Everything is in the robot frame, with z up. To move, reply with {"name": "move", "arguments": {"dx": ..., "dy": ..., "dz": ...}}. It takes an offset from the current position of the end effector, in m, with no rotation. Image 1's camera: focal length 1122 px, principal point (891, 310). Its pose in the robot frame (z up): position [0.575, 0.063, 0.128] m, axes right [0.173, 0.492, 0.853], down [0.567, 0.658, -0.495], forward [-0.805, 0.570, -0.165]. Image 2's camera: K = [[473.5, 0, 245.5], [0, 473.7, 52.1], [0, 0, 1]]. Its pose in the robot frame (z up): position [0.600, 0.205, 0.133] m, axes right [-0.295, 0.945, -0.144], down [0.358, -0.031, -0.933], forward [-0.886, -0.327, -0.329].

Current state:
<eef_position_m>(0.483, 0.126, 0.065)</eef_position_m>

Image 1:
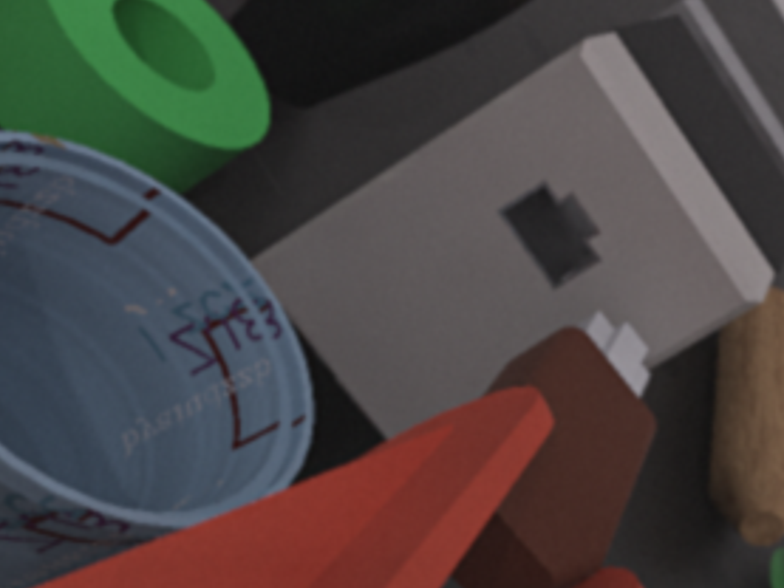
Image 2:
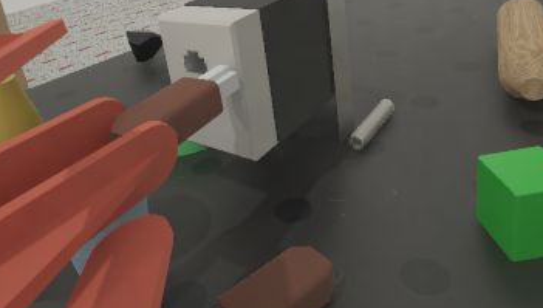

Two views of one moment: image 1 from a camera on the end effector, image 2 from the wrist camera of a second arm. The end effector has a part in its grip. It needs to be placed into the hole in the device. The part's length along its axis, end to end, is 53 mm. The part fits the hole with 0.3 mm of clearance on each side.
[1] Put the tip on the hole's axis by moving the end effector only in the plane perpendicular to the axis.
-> {"name": "move", "arguments": {"dx": -0.006, "dy": -0.017, "dz": 0.003}}
